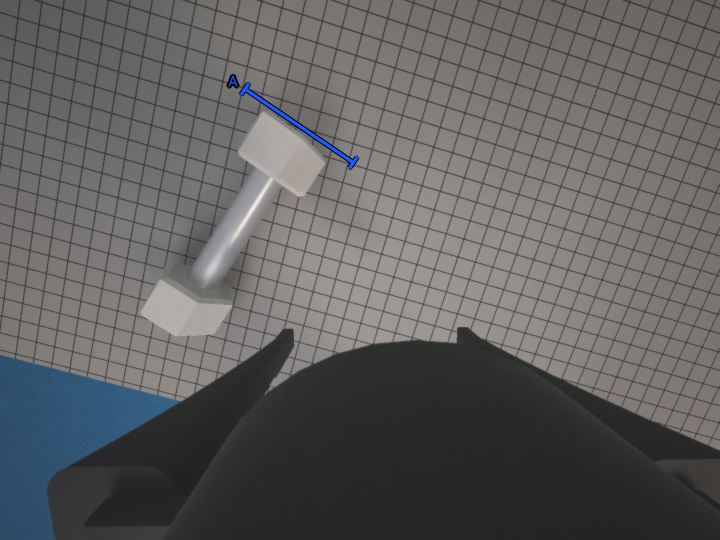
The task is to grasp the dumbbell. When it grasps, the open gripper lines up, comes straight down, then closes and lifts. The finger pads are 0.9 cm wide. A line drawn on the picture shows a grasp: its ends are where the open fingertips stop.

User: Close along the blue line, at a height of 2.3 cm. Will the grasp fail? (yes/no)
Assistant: yes
